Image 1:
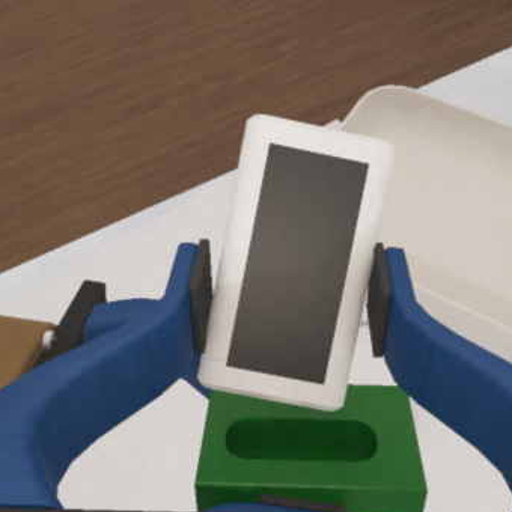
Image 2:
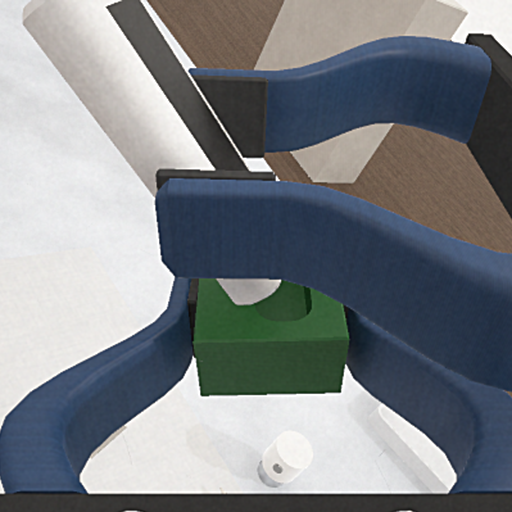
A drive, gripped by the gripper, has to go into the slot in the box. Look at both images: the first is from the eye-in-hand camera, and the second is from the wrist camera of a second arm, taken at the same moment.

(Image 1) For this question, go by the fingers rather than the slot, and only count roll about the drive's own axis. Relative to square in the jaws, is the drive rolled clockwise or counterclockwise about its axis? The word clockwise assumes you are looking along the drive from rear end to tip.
counterclockwise
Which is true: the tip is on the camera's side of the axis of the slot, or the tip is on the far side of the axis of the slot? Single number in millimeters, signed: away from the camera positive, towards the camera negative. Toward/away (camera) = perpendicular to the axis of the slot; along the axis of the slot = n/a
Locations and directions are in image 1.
4.0
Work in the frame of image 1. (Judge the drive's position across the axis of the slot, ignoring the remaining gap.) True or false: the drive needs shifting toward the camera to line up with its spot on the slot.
True
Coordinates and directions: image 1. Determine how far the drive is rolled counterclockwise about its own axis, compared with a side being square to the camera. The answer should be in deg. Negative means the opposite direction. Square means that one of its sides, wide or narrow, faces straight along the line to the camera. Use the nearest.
3
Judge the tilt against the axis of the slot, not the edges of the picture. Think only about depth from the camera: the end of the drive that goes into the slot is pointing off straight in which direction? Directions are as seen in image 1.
Toward the camera
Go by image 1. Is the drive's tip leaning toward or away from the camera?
It's leaning toward the camera.
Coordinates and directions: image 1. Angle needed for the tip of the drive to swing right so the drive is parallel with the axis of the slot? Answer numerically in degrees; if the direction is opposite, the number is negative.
10
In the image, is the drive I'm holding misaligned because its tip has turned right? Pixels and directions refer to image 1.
No
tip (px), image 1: (269, 395)
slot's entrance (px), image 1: (301, 438)
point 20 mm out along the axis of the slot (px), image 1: (304, 361)
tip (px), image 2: (262, 261)
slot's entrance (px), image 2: (280, 269)
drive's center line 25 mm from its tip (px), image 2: (185, 149)
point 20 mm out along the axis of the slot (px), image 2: (283, 185)
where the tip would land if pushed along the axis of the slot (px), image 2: (262, 291)
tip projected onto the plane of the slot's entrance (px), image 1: (269, 423)
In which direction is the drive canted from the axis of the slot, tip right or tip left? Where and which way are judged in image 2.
right
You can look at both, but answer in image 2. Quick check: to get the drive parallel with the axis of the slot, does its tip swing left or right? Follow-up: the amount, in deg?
31 degrees left
